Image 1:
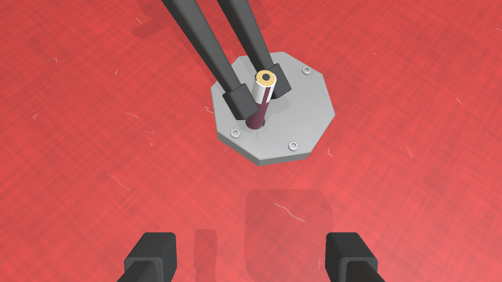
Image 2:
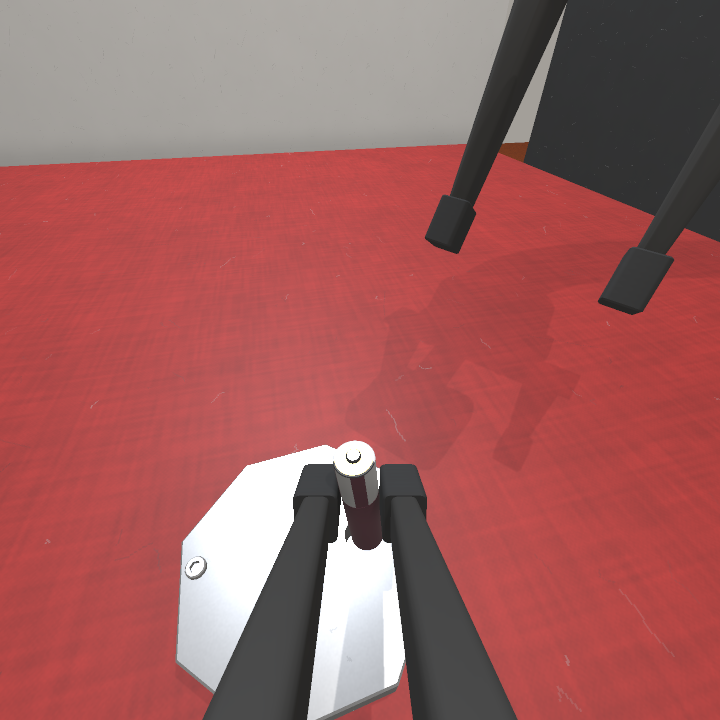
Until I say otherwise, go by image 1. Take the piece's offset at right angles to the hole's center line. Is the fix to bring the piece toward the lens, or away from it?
Away from the lens, 1.2 mm.
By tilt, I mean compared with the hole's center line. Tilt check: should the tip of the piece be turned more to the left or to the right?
right
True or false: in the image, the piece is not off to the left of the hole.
False
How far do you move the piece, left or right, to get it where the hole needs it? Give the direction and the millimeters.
1.4 mm right
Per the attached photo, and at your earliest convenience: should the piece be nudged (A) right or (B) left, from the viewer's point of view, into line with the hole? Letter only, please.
A
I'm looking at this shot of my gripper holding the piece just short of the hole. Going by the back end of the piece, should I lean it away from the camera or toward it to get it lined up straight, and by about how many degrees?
Toward the camera, 4°
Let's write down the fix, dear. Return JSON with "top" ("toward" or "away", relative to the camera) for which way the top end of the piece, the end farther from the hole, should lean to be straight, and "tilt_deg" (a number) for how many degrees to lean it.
{"top": "toward", "tilt_deg": 4}
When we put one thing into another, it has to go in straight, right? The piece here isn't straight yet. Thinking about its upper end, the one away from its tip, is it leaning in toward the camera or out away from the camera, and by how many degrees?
Out away from the camera, 4 degrees.
